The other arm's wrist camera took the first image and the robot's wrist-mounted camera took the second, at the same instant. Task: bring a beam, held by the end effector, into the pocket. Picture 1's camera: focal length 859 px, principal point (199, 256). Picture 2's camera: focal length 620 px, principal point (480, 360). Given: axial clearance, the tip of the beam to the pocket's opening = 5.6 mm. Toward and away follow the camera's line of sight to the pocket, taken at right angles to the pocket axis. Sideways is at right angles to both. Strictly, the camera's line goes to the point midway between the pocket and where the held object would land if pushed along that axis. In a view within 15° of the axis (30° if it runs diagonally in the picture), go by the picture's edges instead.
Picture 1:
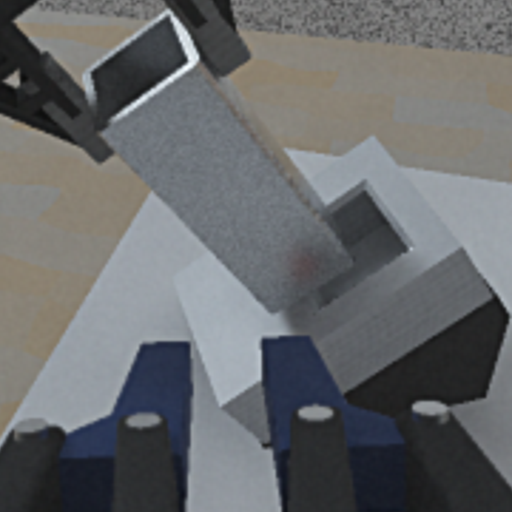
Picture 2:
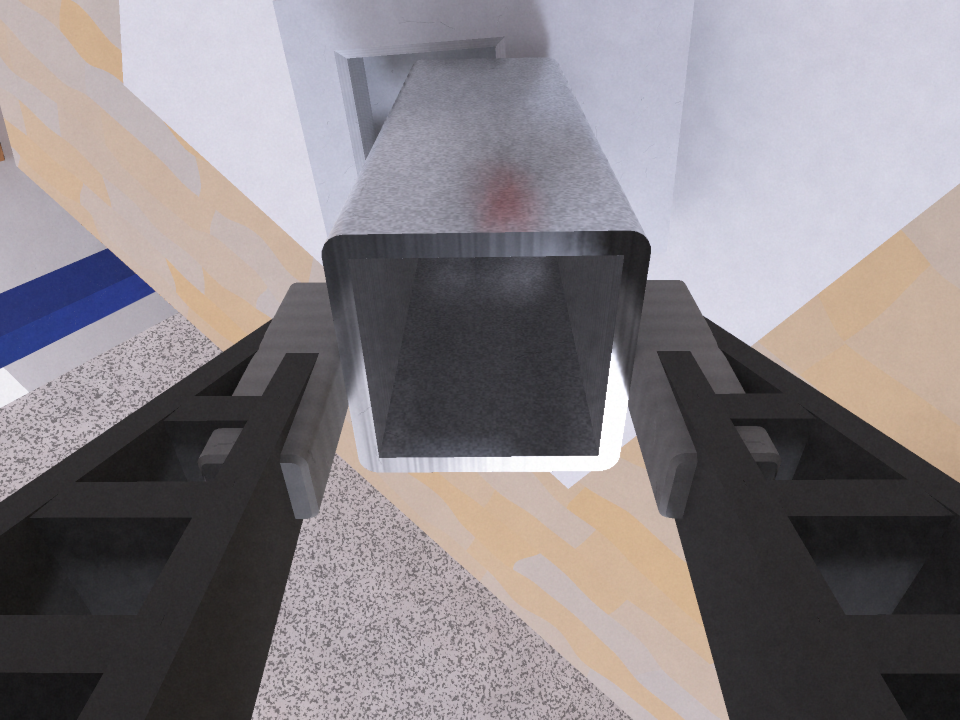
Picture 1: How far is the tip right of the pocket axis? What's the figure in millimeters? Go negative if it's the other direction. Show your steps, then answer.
Tip at (298, 257), pocket at (340, 244)
Gap along the axis ≈ 5.6 mm
Pushed straight in, it lands at (306, 267)
Its miss has a component of 41.1 px left
Scale that way ≈ 3.26 px/mm
Offset = 41.1 / 3.26 = 12.6 mm
Final answer: -12.6
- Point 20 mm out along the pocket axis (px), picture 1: (311, 205)
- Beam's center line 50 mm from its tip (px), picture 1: (211, 155)
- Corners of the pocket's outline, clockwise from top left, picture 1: (281, 242), (363, 185), (406, 245), (316, 306)
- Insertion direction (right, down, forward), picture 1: [0.54, 0.55, 0.64]
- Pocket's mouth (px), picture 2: (429, 131)
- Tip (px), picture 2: (486, 135)
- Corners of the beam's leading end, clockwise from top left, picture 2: (410, 59), (560, 57), (552, 201), (421, 203)
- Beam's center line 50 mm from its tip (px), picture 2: (486, 231)
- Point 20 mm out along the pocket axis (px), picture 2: (421, 160)
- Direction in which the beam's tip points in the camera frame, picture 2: [0.01, -0.58, 0.81]
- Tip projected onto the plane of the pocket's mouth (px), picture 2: (486, 128)
